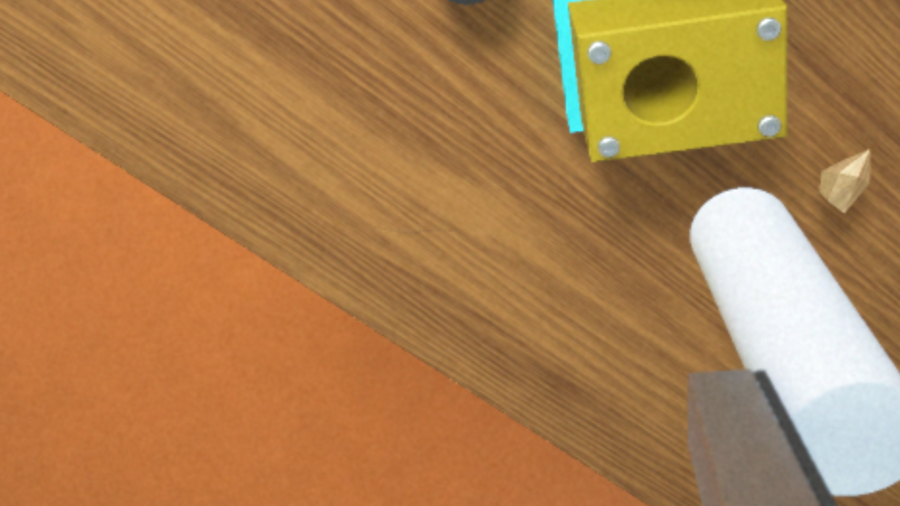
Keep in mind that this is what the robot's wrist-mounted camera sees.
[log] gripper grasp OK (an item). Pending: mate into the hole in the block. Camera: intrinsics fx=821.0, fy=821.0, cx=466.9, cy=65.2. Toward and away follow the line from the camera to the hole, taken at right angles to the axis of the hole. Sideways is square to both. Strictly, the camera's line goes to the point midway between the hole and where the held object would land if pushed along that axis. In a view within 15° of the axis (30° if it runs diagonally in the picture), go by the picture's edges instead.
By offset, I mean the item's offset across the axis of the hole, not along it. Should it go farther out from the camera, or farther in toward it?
Farther out from the camera, 2.8 mm.
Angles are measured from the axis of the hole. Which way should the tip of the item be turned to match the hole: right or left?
Right
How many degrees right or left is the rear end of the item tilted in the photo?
2° right.
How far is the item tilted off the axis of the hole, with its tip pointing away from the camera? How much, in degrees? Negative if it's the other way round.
4
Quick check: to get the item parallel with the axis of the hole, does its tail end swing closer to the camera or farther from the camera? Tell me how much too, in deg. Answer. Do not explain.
4° farther
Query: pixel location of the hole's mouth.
(660, 91)
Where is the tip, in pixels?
(739, 230)
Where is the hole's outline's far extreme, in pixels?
(674, 120)
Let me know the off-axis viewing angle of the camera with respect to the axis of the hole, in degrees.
29
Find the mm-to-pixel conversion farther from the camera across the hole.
3.1
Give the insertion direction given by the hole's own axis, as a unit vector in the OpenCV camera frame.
[0.01, -0.41, 0.91]
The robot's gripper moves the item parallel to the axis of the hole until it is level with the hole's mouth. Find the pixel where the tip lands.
(665, 79)
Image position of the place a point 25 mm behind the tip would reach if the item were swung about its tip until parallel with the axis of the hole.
(780, 314)
